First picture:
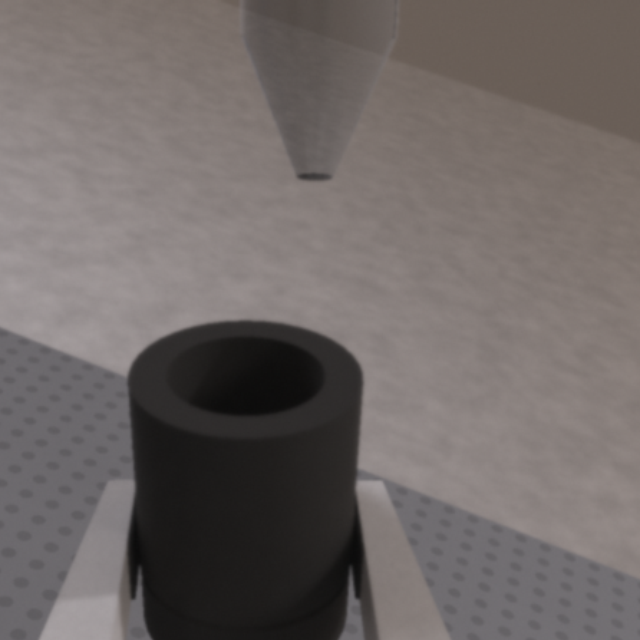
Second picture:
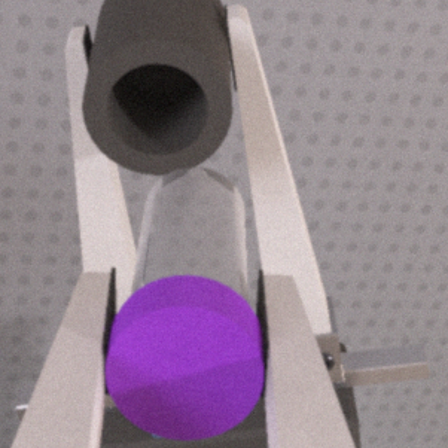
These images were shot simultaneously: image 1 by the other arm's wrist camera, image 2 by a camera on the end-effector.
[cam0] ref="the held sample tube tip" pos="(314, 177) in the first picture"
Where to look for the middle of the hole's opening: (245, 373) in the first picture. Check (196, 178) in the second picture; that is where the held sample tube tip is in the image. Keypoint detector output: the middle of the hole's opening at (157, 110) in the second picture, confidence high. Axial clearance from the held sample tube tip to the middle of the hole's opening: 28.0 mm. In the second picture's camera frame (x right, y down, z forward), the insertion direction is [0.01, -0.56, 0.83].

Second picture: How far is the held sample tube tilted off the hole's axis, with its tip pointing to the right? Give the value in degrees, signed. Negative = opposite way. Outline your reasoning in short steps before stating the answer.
Tip at (196, 178)
50 mm back along its center line: (188, 308)
If it were straight, that would be at (196, 345)
The difference has a component of 9.3 px to the left
At about 6.63 px/mm, that's 9.3 / 6.63 = 1.4 mm
Its rear end leans asin(1.4 / 50) = 2° that way, so its tip points to the right
Answer: 2
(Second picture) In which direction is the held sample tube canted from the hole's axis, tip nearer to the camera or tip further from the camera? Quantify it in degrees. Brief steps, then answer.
If it were straight, the held sample tube would be seen about 31° from end-on
It's seen about 23° from end-on
Its rear end leans 31 - 23 = 8° nearer to the camera, so its tip points further from the camera
Answer: 8° further
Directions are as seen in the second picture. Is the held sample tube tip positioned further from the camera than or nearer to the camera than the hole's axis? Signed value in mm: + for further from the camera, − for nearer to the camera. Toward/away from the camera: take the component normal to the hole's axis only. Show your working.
The second picture: tip at (196, 178), hole at (157, 110)
The first picture: tip at (314, 177), hole at (245, 373)
Let g be the gap along the axis, d the offset away from the second picture's camera, and s the offset to the right in the second picture
s ≈ 8.3 mm
In the second picture it looks 12.2 mm out along the axis: 0.46 g + 0.89 d - 0.03 s = 12.2
In the first picture it looks 23.7 mm out along the axis: 0.87 g - 0.49 d - 0.09 s = 23.7
Solving: g = 27.9 mm, d = -0.4 mm
Answer: -0.4
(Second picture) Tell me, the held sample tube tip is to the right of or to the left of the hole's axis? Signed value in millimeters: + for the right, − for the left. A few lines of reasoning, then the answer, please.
Tip at (196, 178), hole at (157, 110)
Gap along the axis ≈ 28.0 mm
Pushed straight in, it lands at (196, 110)
Its miss has a component of 39.6 px to the right
Scale that way ≈ 4.74 px/mm
Offset = 39.6 / 4.74 = 8.4 mm
Answer: 8.4
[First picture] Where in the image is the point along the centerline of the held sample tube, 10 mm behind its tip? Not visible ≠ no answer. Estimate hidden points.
(317, 90)
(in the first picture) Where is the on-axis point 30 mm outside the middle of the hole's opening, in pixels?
(246, 157)
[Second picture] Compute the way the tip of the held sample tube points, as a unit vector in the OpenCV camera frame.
[0.03, -0.44, 0.90]
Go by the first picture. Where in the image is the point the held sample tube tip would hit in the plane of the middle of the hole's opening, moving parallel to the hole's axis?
(307, 378)
